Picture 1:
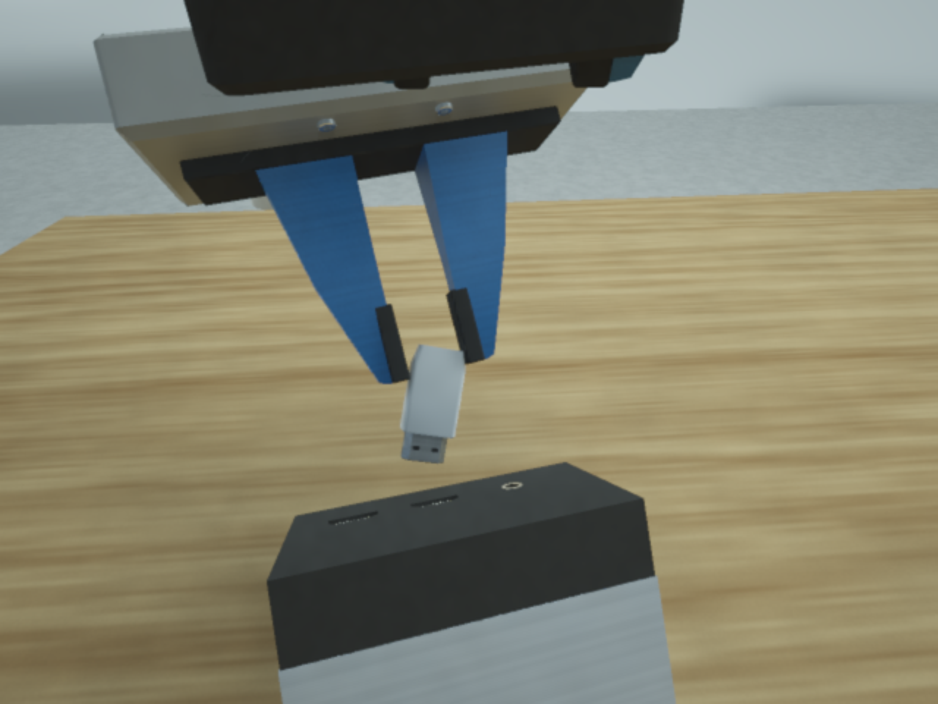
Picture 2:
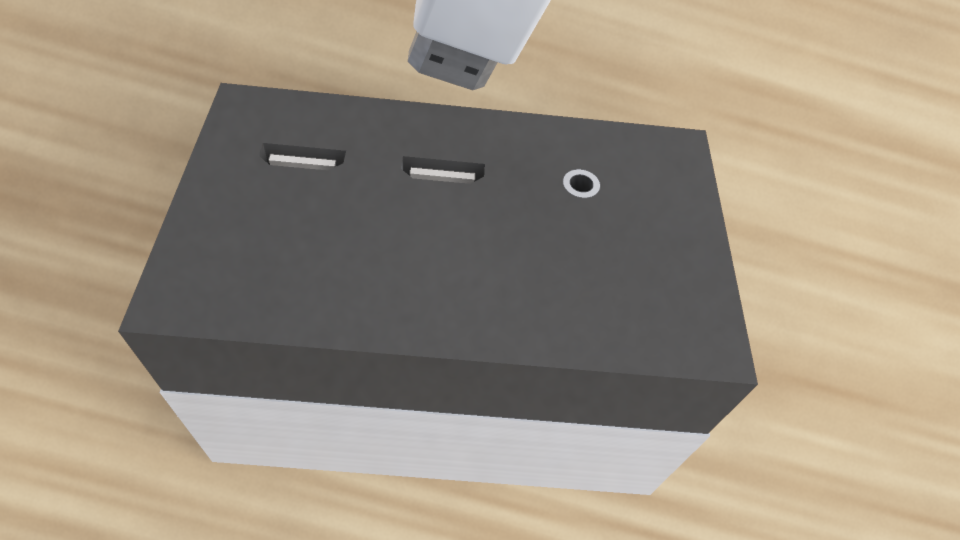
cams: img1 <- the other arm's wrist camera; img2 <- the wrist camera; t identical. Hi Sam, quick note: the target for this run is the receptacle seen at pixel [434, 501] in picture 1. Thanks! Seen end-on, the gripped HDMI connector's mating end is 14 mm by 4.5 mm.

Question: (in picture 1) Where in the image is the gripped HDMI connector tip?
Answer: (422, 460)
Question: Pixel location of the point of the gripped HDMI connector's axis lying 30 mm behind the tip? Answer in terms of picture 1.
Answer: (437, 369)
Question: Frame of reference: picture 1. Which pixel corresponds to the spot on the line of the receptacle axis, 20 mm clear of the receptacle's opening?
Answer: (425, 436)
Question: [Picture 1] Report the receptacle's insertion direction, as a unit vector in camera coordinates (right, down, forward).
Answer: [0.15, 0.99, 0.00]
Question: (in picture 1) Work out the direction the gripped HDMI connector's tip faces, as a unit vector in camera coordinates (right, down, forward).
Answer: [-0.16, 0.99, -0.01]
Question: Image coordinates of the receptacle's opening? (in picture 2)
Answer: (442, 170)
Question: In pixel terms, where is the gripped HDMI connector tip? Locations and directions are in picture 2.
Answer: (446, 73)
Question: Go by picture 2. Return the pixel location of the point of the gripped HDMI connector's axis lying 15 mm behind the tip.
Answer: (479, 4)
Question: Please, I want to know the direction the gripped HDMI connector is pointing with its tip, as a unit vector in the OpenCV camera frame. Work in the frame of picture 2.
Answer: [-0.38, 0.47, 0.80]
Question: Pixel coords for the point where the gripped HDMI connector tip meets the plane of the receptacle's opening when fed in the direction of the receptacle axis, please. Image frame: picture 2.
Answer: (443, 118)
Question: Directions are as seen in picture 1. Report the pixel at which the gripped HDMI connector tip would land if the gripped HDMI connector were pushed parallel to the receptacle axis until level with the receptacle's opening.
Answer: (427, 492)
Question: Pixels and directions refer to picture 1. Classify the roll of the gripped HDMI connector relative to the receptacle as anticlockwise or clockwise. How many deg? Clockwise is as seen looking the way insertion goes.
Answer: Anticlockwise, 2 degrees
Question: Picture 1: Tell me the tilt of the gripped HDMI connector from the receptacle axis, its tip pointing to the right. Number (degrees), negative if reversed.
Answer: -18
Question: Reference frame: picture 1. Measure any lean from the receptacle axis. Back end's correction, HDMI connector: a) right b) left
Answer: b
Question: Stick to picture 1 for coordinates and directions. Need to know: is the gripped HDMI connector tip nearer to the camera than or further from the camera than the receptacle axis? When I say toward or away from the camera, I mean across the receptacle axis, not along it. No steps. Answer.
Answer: Further
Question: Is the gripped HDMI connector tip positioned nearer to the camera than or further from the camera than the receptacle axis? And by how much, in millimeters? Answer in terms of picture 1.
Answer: Further, 13 mm
